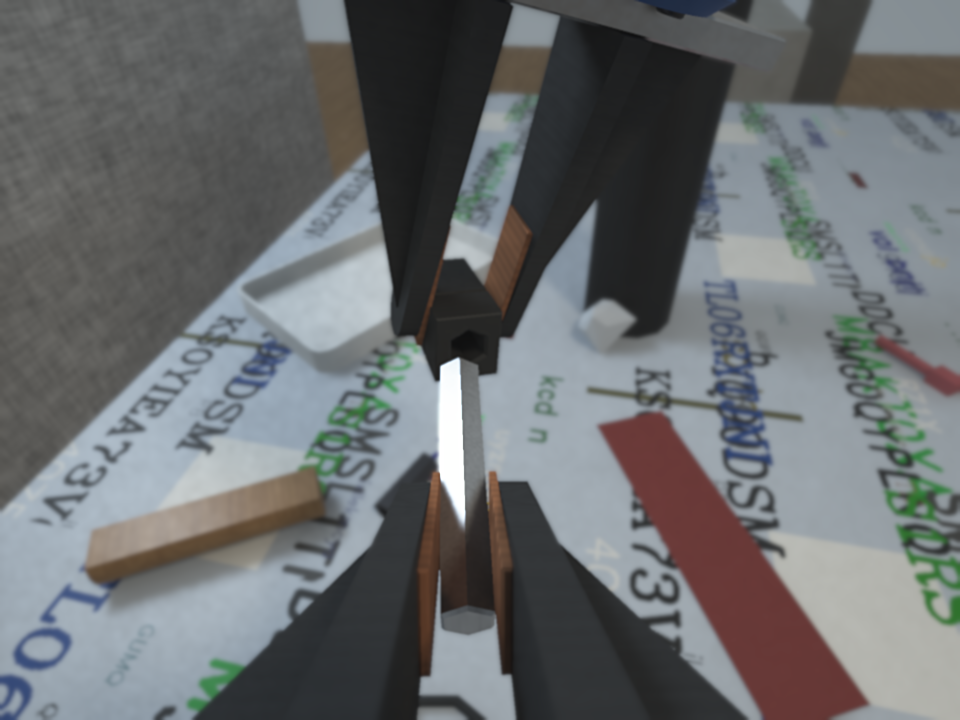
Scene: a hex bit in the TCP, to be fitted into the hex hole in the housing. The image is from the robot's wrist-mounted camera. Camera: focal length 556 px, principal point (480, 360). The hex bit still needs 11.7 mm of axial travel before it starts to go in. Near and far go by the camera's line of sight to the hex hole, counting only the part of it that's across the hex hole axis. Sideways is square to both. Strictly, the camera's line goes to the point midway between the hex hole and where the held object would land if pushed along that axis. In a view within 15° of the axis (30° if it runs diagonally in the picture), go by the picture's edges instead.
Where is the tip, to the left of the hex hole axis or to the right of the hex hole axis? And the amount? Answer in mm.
Left, 4.2 mm

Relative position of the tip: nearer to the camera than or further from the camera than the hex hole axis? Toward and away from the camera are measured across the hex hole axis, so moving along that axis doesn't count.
Nearer

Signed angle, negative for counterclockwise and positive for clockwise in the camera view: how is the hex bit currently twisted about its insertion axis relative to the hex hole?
-4°

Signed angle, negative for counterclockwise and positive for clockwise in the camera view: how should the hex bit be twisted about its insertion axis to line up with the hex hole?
4°

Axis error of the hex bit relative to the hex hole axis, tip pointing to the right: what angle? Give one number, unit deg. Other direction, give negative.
+16

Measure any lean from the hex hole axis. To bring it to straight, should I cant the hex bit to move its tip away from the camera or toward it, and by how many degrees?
Tip away from the camera, 2°

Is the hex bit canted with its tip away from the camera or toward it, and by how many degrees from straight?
Tip toward the camera, 2°

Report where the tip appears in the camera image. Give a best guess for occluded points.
(459, 372)

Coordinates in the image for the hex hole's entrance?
(468, 348)

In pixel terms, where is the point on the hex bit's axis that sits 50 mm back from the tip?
(467, 598)

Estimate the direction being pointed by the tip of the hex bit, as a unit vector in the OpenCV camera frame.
[-0.05, -0.66, 0.75]

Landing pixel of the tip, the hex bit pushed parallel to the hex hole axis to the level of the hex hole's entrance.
(446, 344)
